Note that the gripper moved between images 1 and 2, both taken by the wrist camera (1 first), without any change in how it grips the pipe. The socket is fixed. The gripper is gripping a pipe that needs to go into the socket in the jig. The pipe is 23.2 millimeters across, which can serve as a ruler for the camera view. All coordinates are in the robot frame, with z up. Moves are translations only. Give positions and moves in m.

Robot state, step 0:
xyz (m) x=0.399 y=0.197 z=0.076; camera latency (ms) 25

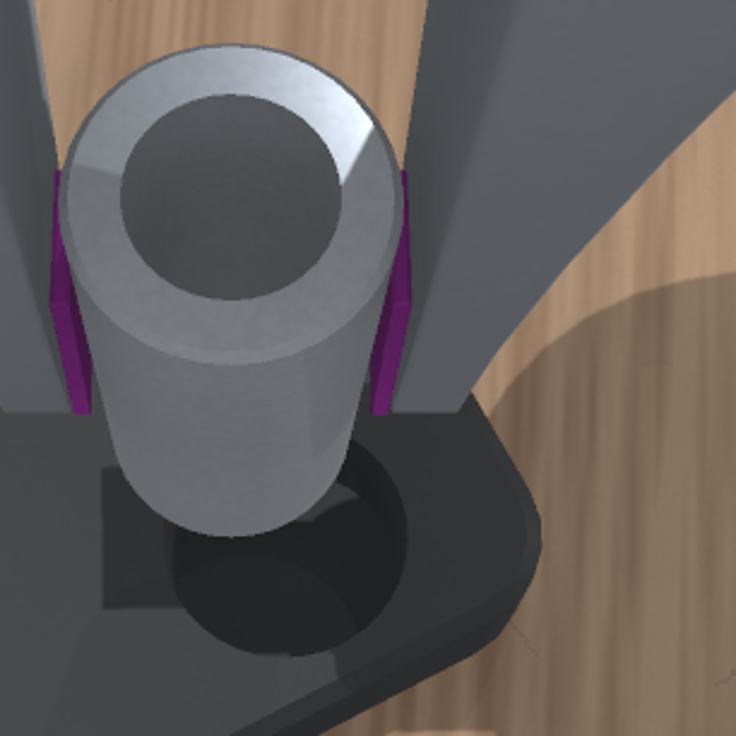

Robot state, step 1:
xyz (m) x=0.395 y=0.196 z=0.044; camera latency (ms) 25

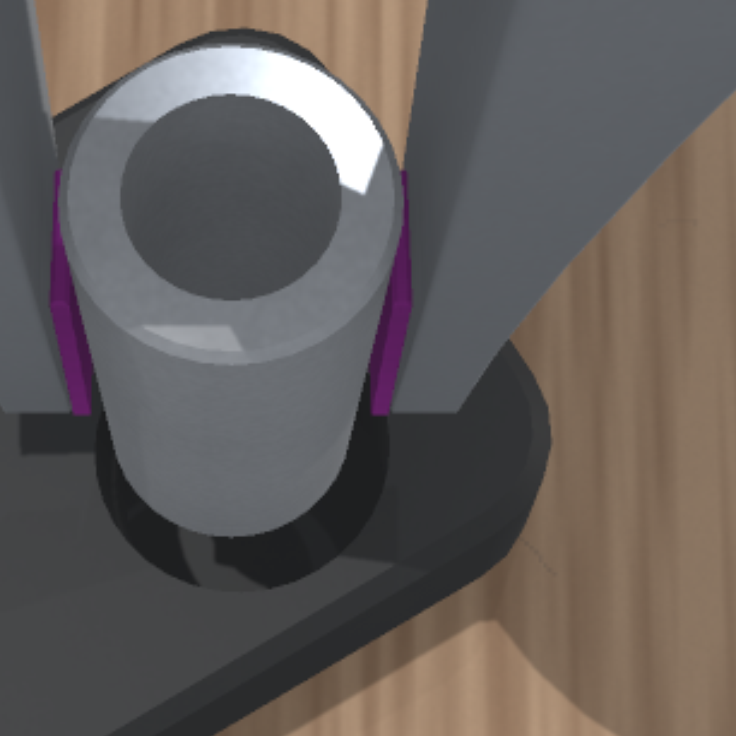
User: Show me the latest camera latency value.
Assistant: 25 ms

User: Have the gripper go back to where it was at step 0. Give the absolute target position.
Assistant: x=0.399 y=0.197 z=0.076

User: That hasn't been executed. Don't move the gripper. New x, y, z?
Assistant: x=0.395 y=0.196 z=0.044
